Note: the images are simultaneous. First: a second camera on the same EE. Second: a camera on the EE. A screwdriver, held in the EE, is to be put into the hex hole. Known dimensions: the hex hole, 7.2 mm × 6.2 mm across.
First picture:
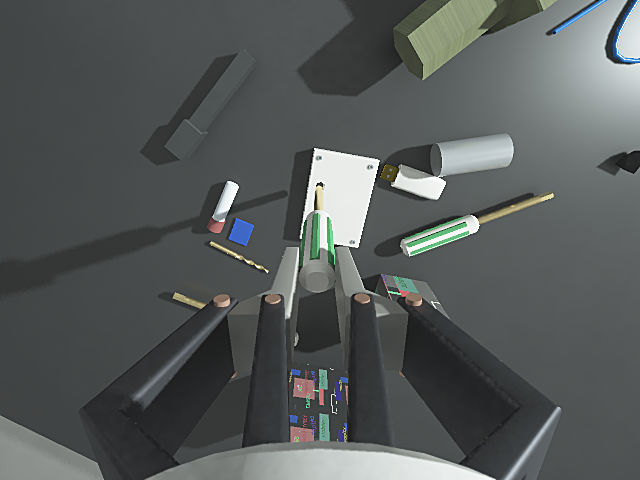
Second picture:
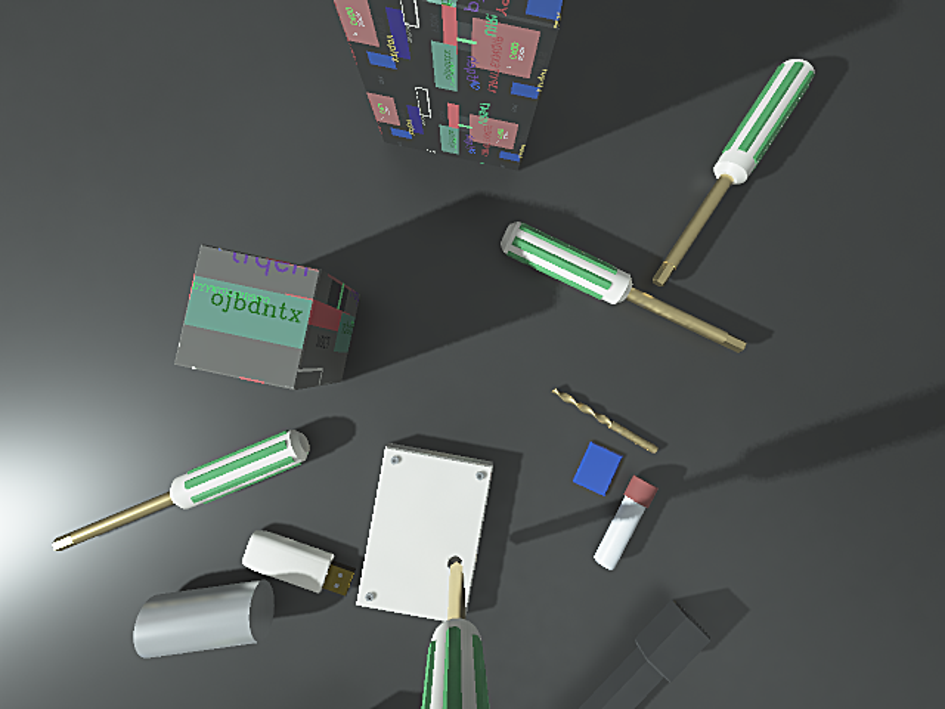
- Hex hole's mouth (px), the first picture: (319, 186)
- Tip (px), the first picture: (319, 189)
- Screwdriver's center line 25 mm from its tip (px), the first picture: (318, 200)
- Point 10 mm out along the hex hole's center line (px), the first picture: (319, 189)
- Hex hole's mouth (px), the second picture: (455, 563)
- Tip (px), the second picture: (456, 569)
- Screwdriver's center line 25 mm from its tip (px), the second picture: (456, 592)
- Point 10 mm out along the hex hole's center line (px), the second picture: (454, 573)
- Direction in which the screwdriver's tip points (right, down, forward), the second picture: [-0.02, 0.10, 0.99]
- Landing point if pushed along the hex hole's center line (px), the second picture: (456, 562)
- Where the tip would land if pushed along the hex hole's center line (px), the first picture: (318, 187)

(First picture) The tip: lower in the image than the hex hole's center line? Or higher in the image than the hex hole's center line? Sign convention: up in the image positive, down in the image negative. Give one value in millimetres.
-0.6

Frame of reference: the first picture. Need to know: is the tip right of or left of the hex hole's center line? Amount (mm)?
0.7 mm left

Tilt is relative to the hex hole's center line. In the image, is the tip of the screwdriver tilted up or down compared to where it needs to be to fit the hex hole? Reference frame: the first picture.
up

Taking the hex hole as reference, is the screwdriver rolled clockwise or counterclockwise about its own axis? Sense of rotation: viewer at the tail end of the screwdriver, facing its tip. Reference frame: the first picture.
Counterclockwise

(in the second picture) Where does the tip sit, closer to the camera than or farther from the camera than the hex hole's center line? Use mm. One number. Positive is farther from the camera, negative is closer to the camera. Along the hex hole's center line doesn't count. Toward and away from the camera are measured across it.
-0.6

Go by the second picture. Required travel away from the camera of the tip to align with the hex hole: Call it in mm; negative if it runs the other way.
0.6
